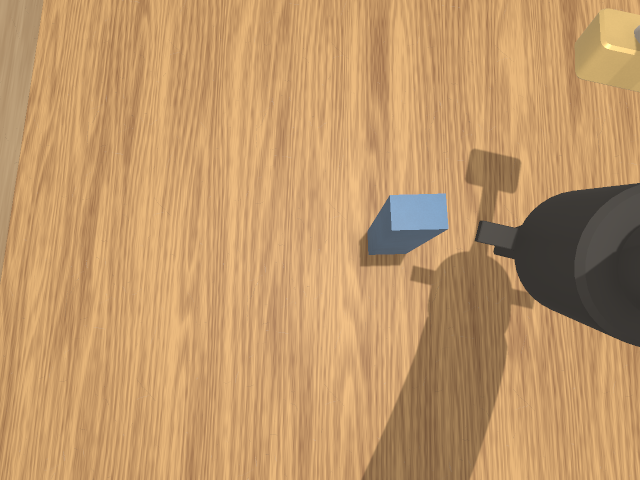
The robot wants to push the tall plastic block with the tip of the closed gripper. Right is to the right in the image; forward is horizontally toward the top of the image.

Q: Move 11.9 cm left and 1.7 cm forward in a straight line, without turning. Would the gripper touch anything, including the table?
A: Yes
